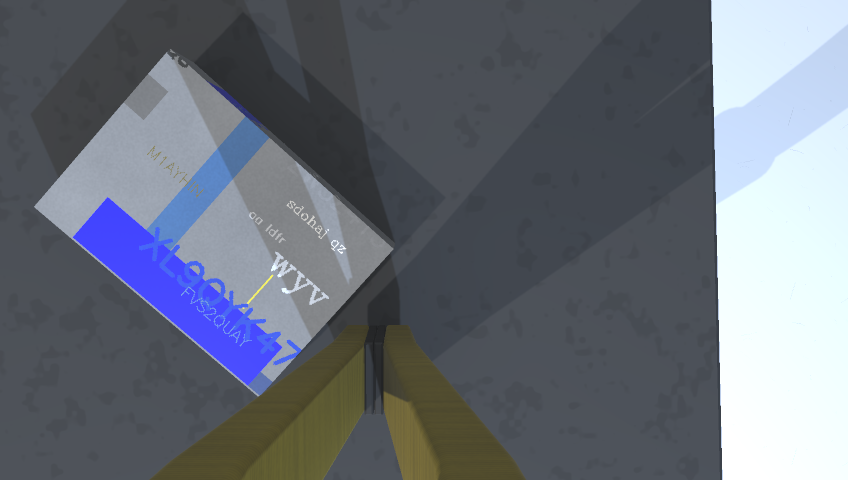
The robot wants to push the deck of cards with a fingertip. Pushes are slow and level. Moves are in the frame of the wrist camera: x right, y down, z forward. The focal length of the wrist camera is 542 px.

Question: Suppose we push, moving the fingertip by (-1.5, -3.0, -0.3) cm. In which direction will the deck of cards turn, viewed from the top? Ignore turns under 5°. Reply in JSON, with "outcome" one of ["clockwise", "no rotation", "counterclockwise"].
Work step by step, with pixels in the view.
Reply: The push goes from (378, 357) to (327, 260).
In the view, it goes mostly up.
The center of mass is at (225, 226).
The push's line passes right of the center of mass.
Pushing up, right of the center of mass, turns it counterclockwise.
Answer: {"outcome": "counterclockwise"}

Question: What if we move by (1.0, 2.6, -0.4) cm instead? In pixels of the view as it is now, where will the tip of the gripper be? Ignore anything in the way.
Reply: (411, 446)

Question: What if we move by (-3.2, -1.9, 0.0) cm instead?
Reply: (271, 294)

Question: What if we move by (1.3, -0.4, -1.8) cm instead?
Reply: (419, 355)

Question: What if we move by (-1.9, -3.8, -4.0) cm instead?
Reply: (282, 228)

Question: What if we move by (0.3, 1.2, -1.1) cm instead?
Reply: (386, 408)
